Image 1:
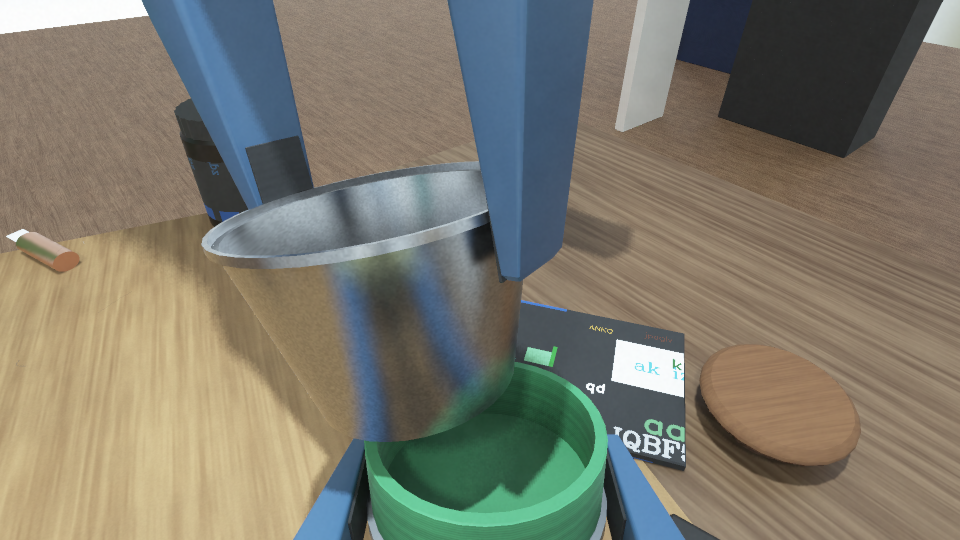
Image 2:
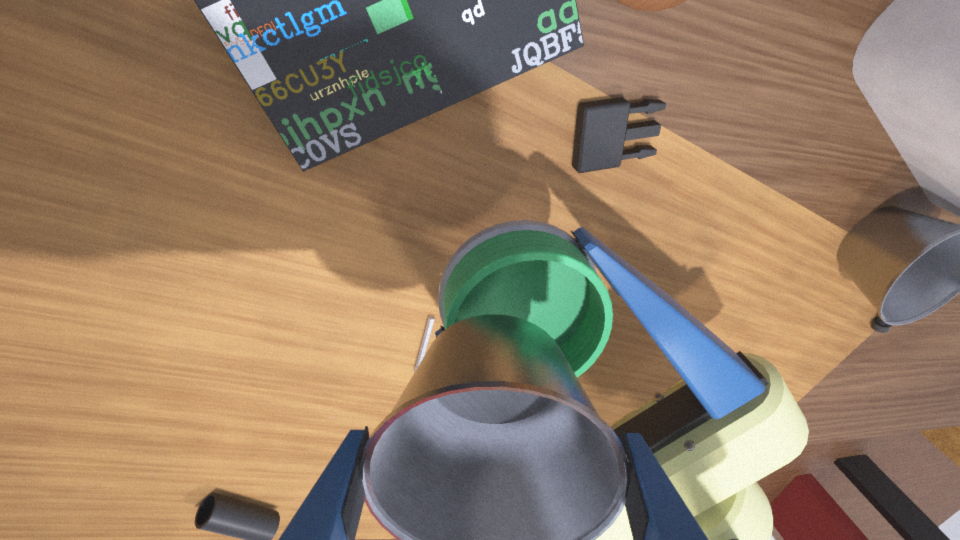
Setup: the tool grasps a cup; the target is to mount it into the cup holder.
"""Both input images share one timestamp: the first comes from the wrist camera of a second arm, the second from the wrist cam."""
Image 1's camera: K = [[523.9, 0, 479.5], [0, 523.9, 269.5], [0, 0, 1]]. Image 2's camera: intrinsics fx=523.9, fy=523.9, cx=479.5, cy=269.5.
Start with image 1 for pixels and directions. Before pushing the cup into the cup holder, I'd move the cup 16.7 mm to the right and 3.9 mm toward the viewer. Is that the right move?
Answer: No. Swing the cup's tail end 8° to the right and 3° toward the viewer, pivoting on its leading end. Then make that move, and slide it straight in.
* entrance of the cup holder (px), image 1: [485, 424]
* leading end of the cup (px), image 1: [418, 376]
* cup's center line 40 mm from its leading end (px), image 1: [383, 228]
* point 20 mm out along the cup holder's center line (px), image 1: [484, 359]
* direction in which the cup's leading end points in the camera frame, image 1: [0.16, 0.92, 0.35]
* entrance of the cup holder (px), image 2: [530, 329]
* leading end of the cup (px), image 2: [494, 372]
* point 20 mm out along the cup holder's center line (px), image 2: [542, 362]
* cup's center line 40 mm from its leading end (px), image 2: [493, 467]
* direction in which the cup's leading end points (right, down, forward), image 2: [0.03, -0.49, 0.87]
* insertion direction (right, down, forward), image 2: [-0.11, -0.44, 0.89]
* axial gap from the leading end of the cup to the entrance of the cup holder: 13.3 mm
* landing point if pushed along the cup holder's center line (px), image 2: [489, 350]
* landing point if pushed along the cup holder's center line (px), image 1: [421, 418]

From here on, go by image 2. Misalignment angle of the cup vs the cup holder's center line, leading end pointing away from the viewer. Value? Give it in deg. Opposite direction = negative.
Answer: -1

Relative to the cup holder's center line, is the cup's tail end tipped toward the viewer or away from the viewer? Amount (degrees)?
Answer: away, 1°

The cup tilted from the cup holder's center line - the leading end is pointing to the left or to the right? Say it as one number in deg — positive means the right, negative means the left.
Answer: 8

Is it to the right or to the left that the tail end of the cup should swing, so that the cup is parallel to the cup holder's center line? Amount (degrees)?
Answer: right, 8°
